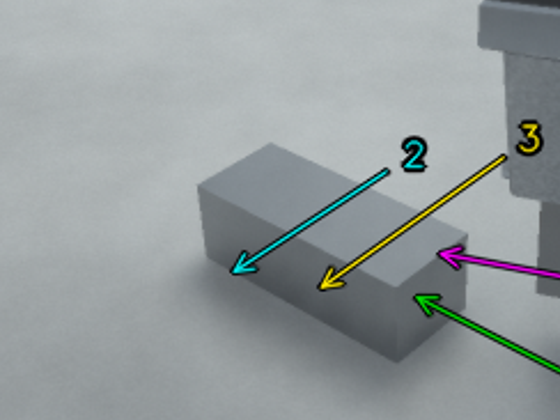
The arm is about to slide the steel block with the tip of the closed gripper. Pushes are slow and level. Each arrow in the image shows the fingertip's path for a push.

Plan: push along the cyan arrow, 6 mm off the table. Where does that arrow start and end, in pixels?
From (386, 171) to (234, 271)

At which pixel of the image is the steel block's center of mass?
(329, 245)

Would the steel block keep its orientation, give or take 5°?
No.
